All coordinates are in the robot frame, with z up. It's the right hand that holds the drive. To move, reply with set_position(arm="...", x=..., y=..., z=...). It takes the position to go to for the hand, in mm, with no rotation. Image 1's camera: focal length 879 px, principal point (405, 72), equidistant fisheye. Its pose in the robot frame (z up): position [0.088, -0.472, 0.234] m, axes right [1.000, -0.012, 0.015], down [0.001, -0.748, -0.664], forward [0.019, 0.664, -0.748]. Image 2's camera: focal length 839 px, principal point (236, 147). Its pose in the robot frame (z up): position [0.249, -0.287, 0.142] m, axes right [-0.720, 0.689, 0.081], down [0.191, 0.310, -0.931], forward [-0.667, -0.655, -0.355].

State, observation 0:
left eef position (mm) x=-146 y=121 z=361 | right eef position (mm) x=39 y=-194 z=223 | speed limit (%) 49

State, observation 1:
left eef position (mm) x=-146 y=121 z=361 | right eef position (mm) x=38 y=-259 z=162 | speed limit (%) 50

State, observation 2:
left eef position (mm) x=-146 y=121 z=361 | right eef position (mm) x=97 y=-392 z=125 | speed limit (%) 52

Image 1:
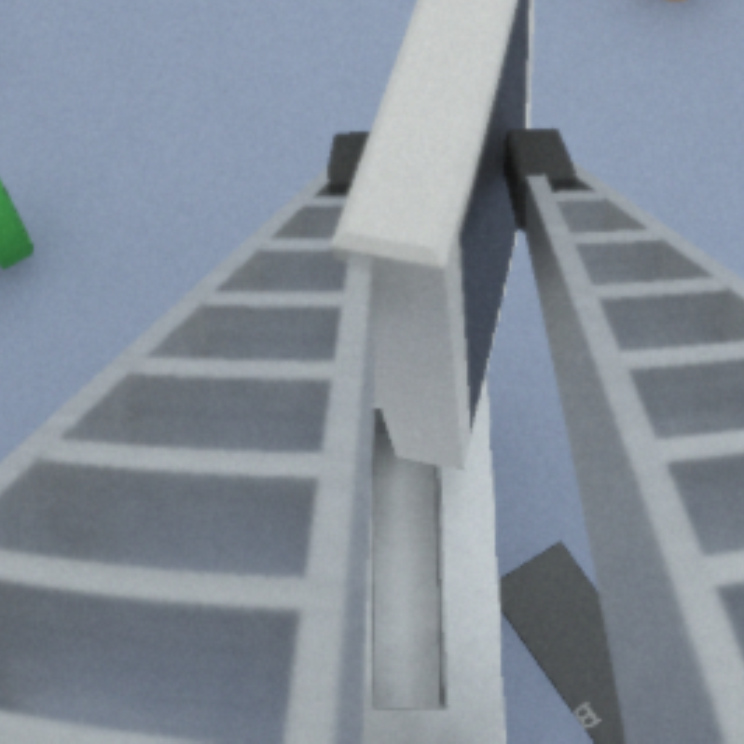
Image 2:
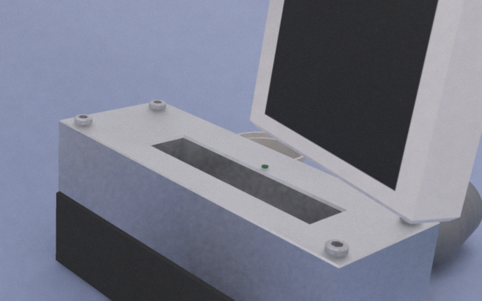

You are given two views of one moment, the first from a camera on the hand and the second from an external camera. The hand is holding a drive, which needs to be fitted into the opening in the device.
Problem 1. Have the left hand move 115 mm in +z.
set_position(arm="left", x=-146, y=121, z=476)

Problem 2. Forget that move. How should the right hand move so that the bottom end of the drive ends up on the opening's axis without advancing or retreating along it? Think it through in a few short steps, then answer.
Now at x=97 y=-392 z=125
Move by x=-13 y=-44 z=0
x: 97 - 13 = 84
y: -392 - 44 = -436
z: 125 + 0 = 125
Final answer: set_position(arm="right", x=84, y=-436, z=125)

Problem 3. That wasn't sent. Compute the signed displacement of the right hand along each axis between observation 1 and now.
x=59 y=-133 z=-37

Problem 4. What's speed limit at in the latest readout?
52%
